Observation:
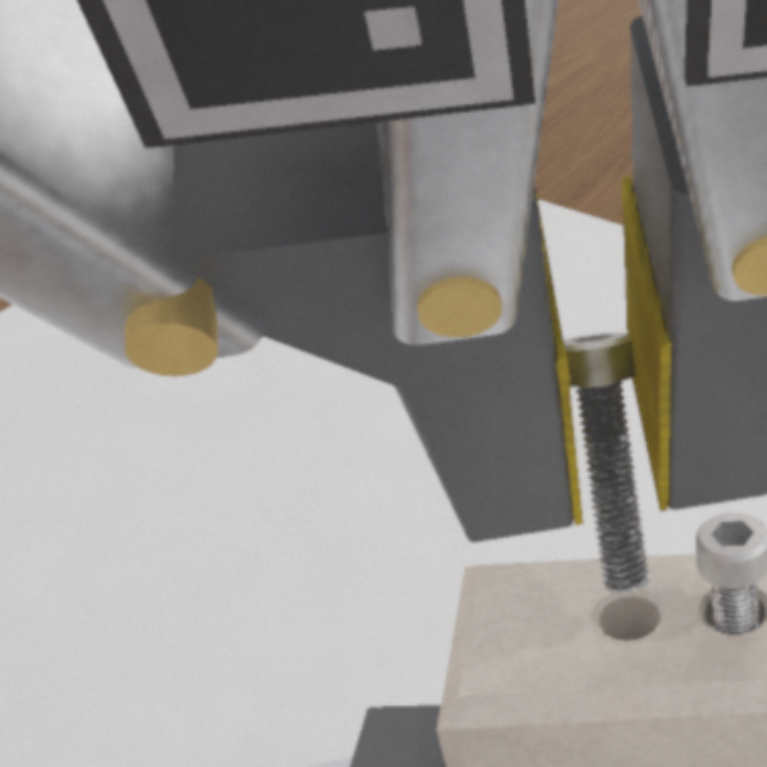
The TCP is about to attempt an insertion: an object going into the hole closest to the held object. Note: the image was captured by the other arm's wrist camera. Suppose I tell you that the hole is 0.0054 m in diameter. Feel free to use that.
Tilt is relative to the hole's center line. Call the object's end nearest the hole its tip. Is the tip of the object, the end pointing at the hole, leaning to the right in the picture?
Yes
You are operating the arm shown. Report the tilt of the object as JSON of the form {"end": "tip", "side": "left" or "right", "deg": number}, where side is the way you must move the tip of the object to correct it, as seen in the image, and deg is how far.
{"end": "tip", "side": "left", "deg": 2}
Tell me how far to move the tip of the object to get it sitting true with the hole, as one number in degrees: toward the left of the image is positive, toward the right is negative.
2°
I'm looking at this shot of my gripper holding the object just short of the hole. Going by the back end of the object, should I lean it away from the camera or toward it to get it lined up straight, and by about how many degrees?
Toward the camera, 24°
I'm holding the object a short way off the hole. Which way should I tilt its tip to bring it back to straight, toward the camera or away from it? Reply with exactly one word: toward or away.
away
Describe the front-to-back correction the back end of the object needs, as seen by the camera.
Leaning toward the camera
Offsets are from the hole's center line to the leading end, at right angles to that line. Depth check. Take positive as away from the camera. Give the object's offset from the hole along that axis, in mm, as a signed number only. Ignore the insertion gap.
-1.6
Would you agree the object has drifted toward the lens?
Yes
